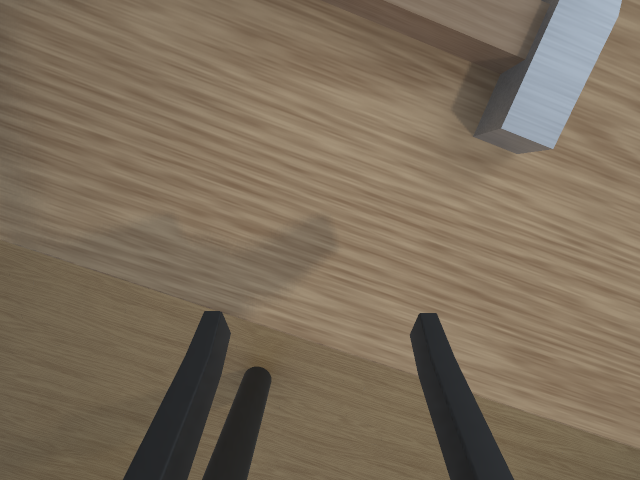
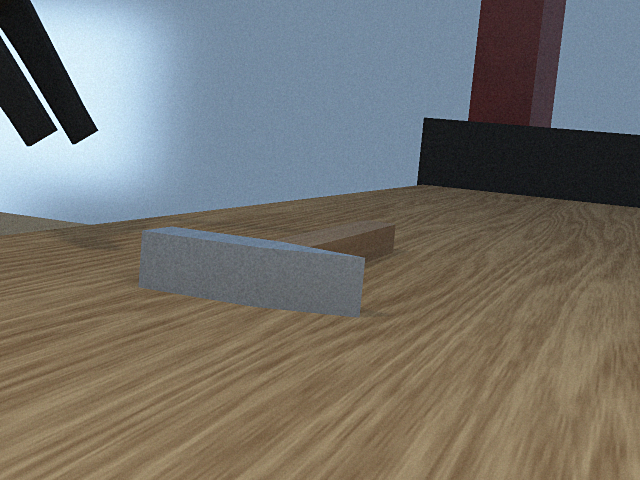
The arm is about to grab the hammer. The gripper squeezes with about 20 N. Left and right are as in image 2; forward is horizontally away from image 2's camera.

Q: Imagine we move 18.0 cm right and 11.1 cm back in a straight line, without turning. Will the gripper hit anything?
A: No
